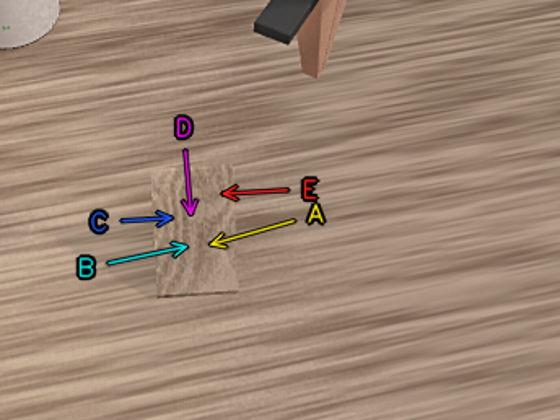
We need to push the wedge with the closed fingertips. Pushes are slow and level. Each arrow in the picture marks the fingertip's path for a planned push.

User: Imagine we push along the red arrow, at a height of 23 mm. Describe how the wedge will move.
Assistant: It slides, and turns counterclockwise by about 10° (seen from above).
